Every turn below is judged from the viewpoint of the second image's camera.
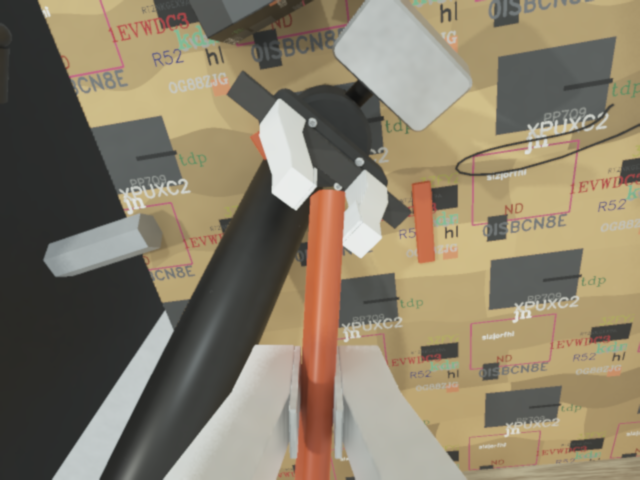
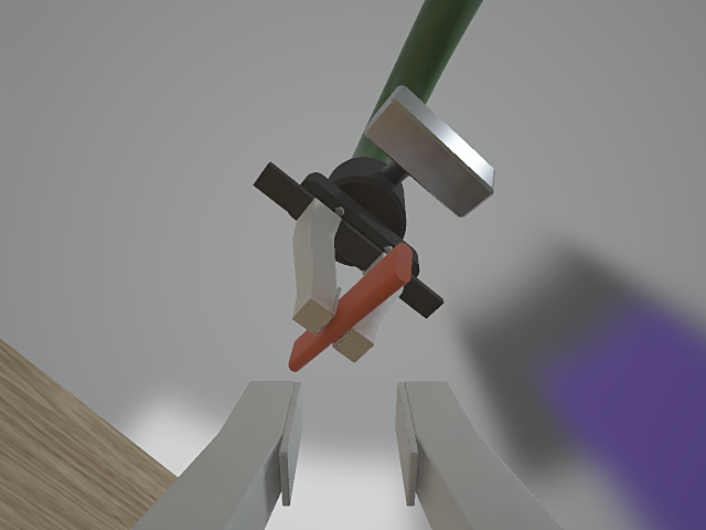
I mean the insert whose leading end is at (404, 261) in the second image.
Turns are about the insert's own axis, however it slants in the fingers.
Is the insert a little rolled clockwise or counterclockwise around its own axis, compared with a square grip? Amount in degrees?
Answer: counterclockwise, 10°
